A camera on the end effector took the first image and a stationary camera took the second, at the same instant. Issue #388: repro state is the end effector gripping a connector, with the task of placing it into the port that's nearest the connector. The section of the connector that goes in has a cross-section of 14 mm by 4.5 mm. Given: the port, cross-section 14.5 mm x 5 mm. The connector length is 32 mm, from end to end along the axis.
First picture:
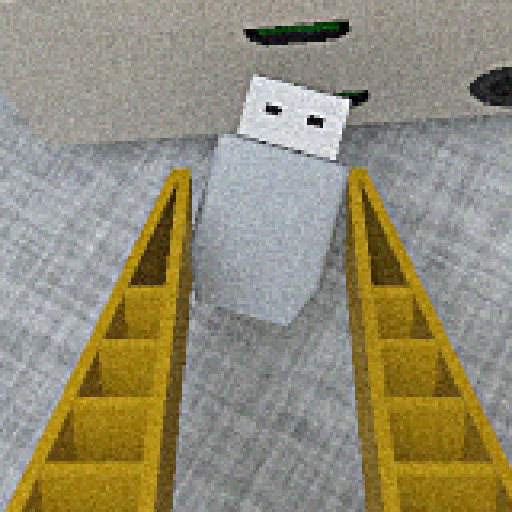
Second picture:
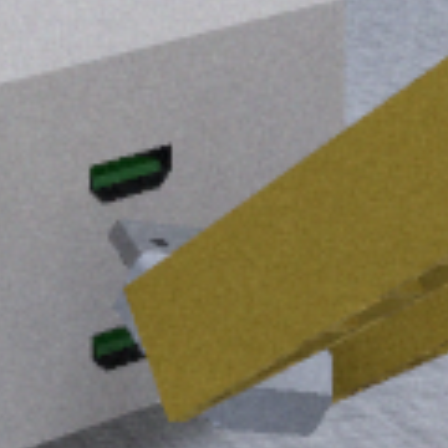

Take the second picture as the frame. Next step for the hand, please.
Swing the connector's rear end 30 degrees up in the image and 11 degrees farther from the camera, pivoting on its leading end. Roll it 11 degrees counterclockwise, as seen from its rear end. Shift the connector 7 mm up in the image and 2 mm closer to the camera. Then guide it straight in.
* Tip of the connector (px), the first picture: (302, 85)
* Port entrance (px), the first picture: (298, 33)
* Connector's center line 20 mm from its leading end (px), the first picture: (266, 225)
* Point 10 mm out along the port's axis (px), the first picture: (298, 98)
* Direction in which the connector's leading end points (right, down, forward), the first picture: [0.26, -0.96, 0.09]
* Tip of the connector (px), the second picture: (157, 237)
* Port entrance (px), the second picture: (131, 175)
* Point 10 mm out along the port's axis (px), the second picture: (195, 188)
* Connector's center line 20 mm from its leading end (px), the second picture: (231, 345)
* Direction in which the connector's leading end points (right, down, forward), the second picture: [-0.39, -0.61, 0.69]
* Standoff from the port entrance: 4 mm
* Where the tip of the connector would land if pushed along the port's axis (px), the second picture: (128, 231)
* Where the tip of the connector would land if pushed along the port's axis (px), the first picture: (302, 57)
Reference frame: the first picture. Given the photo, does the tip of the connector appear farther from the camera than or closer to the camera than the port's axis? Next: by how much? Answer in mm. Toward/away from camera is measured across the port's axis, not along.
7 mm farther
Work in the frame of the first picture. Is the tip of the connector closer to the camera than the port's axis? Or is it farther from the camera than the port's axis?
Farther
